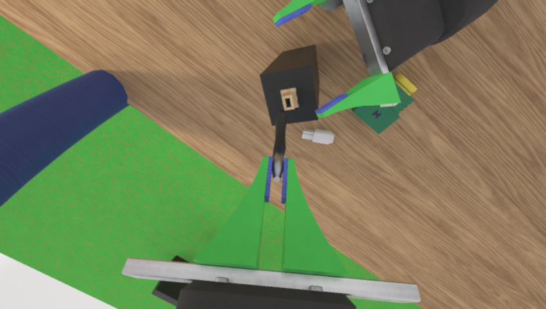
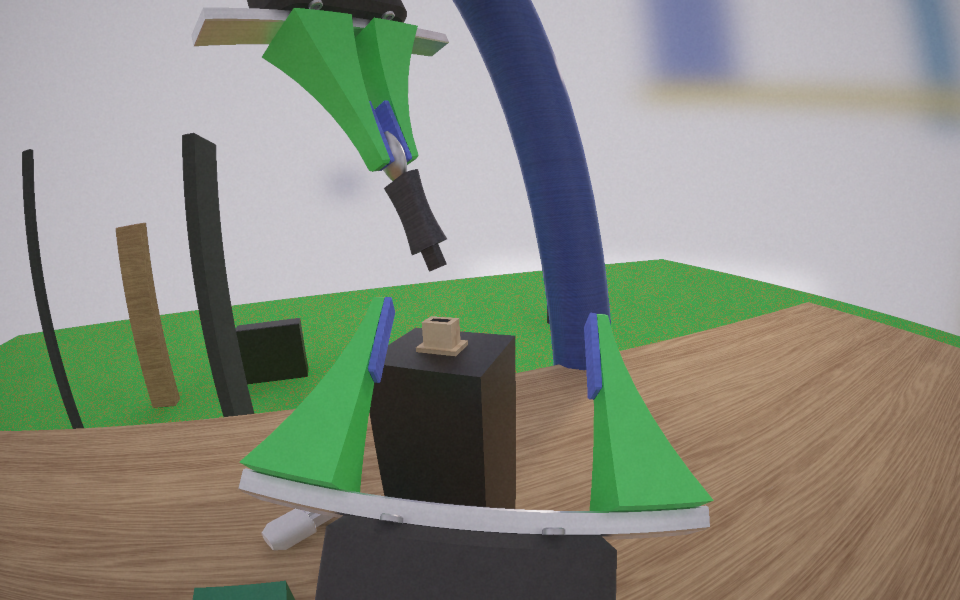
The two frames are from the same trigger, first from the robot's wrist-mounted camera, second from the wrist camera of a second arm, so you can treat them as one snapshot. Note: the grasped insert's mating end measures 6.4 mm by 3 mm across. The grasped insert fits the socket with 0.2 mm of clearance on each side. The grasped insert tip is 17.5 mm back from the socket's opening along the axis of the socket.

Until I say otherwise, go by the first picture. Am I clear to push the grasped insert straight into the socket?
No. Tilt the grasped insert's back end 11.6° left and 18.6° towards the camera, pivoting on its tip. Turn it 20.5° counterclockwise, as seen from its back end. Move the grasped insert 1.4 mm right and 1.7 mm towards the camera. Then push it straight in.
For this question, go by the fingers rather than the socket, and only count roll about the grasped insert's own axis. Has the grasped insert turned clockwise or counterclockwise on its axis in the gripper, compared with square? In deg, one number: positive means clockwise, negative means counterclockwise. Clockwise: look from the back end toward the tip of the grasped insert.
3.6
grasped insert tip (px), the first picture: (281, 113)
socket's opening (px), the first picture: (288, 102)
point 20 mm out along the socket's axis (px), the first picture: (284, 113)
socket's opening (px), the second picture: (440, 320)
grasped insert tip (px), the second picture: (438, 268)
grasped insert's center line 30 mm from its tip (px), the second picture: (403, 186)
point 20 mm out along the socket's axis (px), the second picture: (437, 261)
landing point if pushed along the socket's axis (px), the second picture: (441, 318)
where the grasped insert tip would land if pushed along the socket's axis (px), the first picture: (285, 104)
